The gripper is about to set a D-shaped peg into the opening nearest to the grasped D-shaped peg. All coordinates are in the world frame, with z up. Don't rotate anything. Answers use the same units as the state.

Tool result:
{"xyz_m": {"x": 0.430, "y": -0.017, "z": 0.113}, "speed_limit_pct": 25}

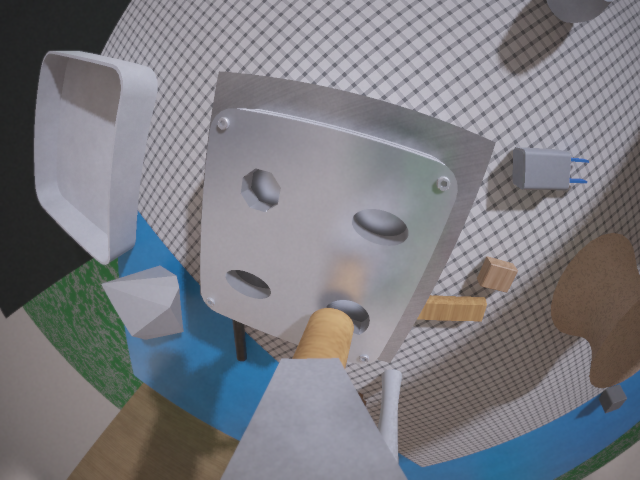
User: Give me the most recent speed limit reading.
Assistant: 25%
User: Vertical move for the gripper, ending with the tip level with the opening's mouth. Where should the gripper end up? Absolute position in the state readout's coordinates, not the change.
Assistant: {"x": 0.430, "y": -0.017, "z": 0.107}
